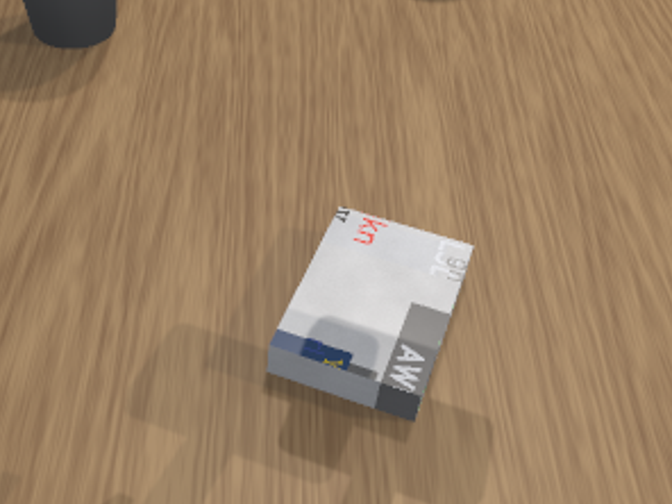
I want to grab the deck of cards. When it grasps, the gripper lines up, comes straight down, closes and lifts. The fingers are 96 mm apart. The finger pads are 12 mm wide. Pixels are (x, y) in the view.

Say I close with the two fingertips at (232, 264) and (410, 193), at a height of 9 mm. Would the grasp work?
No.
